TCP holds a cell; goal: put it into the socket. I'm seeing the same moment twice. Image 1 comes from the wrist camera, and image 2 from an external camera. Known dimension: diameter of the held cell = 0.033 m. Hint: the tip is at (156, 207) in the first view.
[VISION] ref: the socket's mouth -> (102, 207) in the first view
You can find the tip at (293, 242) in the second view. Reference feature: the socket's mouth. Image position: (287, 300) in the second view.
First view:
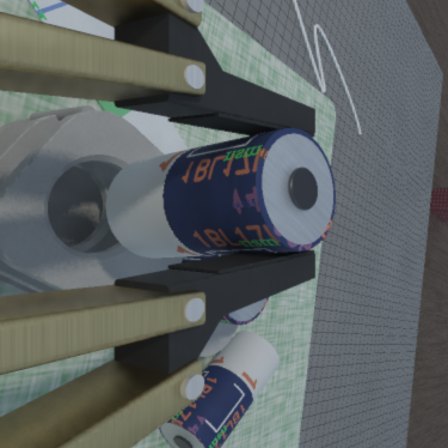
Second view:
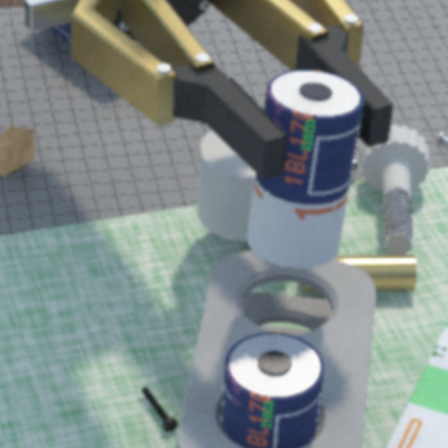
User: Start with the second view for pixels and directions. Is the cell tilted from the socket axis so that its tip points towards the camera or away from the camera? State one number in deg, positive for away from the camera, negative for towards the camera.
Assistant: -6
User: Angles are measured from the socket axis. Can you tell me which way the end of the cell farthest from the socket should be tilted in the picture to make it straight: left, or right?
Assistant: Left
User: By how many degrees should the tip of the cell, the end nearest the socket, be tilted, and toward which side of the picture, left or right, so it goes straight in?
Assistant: 3° to the right
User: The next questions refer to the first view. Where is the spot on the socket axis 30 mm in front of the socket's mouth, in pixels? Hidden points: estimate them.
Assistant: (161, 208)
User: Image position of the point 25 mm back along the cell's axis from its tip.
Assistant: (208, 201)
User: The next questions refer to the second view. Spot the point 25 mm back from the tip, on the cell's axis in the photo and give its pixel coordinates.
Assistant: (302, 183)
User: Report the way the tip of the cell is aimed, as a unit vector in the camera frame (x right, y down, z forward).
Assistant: [-0.13, 0.82, 0.55]
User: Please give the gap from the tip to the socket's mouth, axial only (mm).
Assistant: 27.3
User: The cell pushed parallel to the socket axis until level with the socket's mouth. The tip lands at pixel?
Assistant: (287, 300)
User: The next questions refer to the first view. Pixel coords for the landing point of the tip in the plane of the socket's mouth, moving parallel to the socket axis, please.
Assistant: (103, 206)
